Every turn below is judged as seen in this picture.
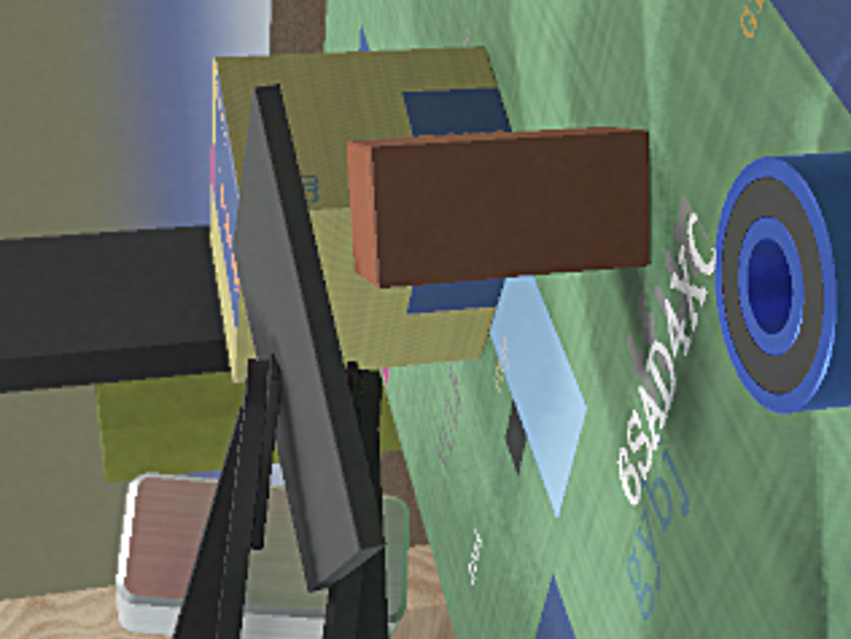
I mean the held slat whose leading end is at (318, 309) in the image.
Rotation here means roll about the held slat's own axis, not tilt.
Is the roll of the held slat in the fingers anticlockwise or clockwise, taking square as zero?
anticlockwise

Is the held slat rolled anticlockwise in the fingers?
yes
